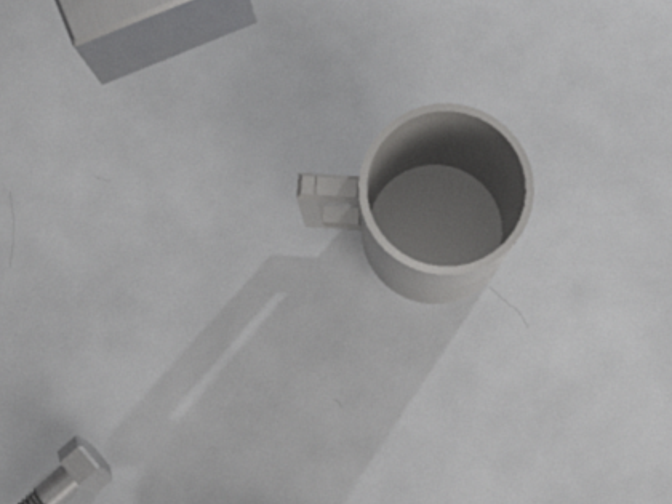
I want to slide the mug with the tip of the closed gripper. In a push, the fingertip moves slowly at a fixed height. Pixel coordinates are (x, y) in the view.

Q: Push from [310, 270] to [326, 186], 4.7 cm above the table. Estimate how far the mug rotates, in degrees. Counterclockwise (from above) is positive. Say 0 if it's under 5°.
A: -33
